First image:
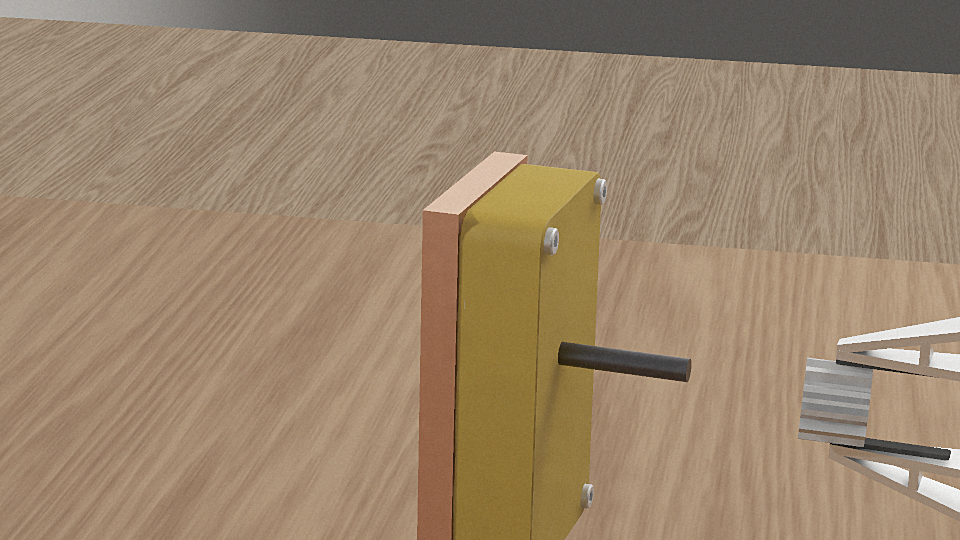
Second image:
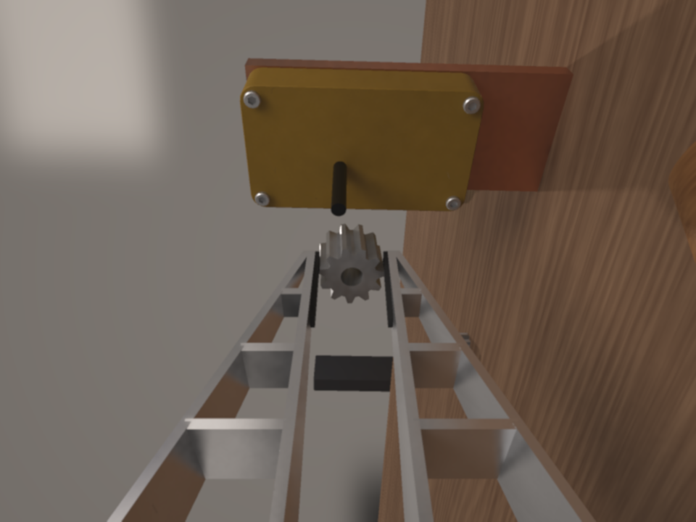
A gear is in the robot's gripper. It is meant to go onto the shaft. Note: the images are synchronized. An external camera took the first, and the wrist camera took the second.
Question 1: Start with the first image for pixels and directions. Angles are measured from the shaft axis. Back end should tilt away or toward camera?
toward

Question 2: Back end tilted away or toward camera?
away
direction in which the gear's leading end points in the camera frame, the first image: [-0.98, -0.12, 0.15]
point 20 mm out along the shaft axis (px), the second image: [337, 240]
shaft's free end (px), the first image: [688, 370]
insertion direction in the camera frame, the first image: [-0.95, -0.12, 0.28]
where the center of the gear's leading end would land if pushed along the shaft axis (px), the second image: [350, 203]
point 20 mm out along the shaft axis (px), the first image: [765, 380]
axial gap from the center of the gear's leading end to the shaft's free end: 29 mm
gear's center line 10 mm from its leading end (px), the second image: [351, 265]

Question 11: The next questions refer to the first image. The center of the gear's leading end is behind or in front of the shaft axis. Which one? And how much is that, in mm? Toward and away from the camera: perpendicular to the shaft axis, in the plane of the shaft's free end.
4 mm behind

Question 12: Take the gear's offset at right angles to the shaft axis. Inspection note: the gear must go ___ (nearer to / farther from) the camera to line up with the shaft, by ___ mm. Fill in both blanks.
Nearer to, 4 mm
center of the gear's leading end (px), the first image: [802, 398]
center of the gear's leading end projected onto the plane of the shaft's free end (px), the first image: [690, 382]
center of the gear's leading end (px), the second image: [349, 250]

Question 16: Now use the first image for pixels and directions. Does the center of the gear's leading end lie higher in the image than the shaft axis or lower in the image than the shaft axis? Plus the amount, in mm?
3 mm lower

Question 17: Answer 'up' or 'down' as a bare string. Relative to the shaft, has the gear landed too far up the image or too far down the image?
down
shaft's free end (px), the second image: [338, 209]
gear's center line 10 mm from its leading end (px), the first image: [841, 402]

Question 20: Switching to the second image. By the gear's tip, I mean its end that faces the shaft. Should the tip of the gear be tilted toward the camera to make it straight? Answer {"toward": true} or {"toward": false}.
{"toward": true}
